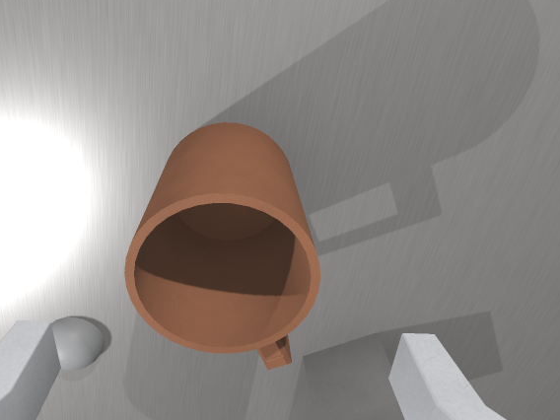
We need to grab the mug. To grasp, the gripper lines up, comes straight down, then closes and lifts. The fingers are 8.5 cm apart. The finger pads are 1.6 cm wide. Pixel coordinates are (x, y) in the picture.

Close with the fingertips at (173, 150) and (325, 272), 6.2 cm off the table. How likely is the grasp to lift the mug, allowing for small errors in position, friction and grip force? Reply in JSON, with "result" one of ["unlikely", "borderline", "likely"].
{"result": "borderline"}
